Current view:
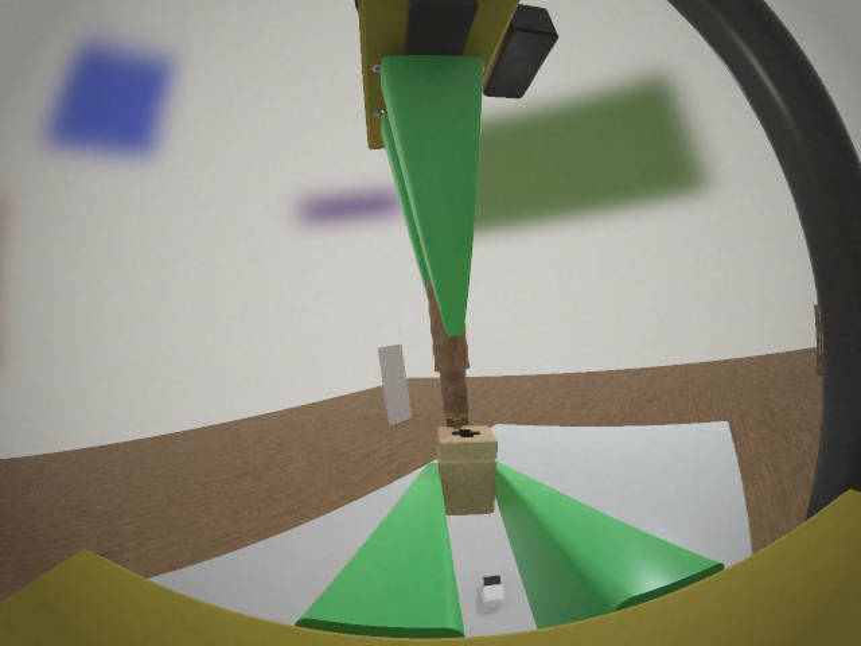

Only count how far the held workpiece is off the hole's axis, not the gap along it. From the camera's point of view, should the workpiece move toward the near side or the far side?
Toward the near side.
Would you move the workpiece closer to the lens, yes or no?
Yes
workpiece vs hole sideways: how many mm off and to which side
3 mm, left
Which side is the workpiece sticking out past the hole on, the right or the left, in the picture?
left
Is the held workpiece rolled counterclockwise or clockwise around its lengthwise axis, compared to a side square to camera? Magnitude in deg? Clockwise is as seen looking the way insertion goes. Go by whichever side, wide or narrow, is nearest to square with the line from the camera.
Hard to tell from this view: probably between 7° clockwise and 22° counterclockwise. A closer look or another angle would help.
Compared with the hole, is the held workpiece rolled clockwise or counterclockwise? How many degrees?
Unclear from this view: probably between 27° clockwise and 2° counterclockwise. I'd look again from closer, or from another side.
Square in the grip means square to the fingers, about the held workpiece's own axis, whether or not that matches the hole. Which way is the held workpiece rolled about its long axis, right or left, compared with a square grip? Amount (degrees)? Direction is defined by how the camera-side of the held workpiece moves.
Unclear from this view: somewhere between 14° left and 15° right. A closer look or another angle would help.
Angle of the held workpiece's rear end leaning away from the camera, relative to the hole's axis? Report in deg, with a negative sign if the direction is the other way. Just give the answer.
-2
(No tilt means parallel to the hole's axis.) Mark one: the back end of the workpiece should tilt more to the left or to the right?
right
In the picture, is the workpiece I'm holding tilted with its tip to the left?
No
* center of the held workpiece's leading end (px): [457, 425]
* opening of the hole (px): [465, 433]
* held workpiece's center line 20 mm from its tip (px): [452, 373]
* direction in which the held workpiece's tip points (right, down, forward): [0.10, 0.99, -0.01]
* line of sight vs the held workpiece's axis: 72°
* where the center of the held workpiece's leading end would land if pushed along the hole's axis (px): [457, 427]
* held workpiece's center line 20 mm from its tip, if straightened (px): [458, 372]
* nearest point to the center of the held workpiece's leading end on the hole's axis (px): [466, 431]
